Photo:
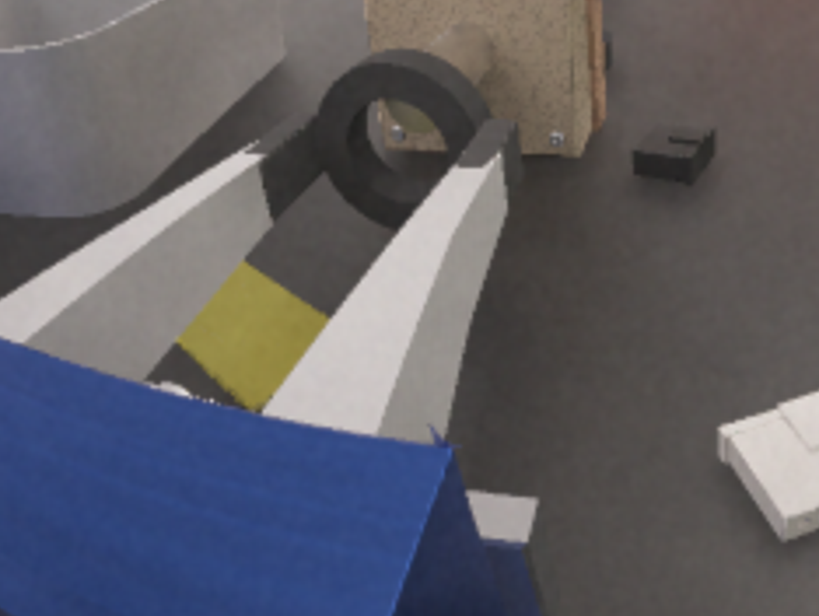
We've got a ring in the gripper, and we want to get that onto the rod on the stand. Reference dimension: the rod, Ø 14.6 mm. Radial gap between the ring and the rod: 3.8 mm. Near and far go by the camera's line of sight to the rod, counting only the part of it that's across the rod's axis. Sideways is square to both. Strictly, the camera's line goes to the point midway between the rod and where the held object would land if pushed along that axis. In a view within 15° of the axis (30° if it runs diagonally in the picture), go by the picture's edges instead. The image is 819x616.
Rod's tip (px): (415, 101)
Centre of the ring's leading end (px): (414, 132)
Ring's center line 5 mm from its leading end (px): (405, 142)
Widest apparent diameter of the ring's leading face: 176 px
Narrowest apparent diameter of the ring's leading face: 145 px
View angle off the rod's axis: 31°
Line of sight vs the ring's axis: 33°
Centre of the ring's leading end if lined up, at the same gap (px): (410, 107)
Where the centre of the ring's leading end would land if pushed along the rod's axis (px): (419, 126)
